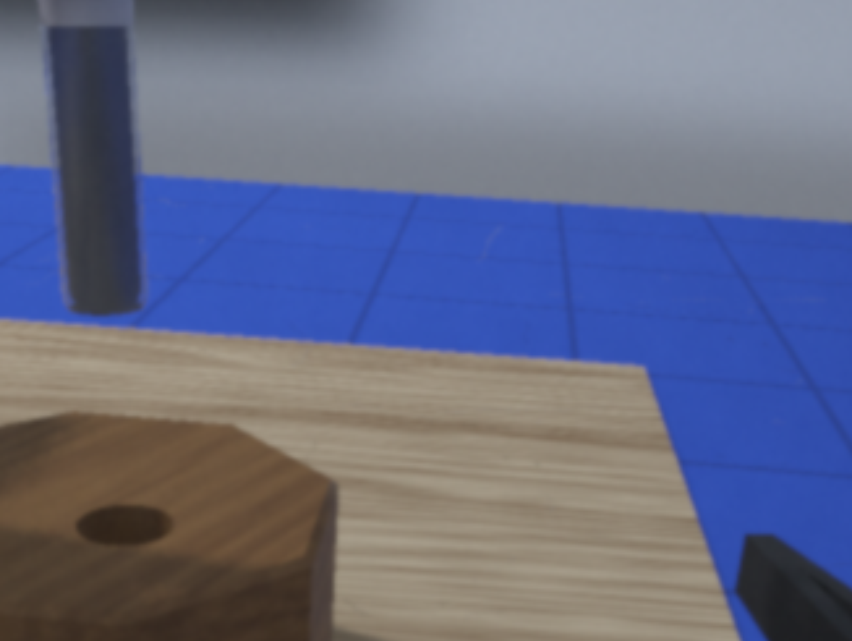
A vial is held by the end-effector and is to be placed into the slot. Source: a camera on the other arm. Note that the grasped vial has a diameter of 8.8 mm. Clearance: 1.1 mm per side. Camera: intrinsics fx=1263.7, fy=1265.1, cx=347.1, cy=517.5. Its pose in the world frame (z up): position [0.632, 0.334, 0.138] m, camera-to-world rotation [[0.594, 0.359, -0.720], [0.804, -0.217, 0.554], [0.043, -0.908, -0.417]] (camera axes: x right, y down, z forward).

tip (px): x=106, y=307
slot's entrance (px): x=125, y=524
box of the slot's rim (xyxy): [75, 504, 174, 546]
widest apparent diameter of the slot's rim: 99 px
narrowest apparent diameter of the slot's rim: 41 px
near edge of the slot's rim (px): x=126, y=546
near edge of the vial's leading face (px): x=106, y=316
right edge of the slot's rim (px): x=174, y=522
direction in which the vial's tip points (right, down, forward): [-0.01, 0.93, 0.38]

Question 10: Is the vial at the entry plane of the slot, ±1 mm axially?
no
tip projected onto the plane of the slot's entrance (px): x=114, y=517

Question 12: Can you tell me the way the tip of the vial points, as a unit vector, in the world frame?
[0.05, 0.00, -1.00]

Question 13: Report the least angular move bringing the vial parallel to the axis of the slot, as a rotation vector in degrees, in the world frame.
[0, 3, 0]

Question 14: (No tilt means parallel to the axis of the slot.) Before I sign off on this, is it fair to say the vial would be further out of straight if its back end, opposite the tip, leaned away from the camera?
Yes

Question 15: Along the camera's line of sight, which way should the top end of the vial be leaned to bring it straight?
Toward the camera

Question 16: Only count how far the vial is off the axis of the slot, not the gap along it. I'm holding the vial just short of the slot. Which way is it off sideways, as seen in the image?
Left.

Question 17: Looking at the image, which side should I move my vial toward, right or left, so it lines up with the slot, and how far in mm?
Right, 1 mm

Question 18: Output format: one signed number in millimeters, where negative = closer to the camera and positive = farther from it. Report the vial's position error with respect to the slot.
2

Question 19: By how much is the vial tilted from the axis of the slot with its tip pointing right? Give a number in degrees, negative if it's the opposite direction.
2

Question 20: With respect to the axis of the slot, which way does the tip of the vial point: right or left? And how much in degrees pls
right, 2 degrees

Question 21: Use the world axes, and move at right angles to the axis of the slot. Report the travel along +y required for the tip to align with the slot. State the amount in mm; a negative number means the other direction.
0

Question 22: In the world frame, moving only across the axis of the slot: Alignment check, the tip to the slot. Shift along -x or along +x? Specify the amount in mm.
+x, 2 mm
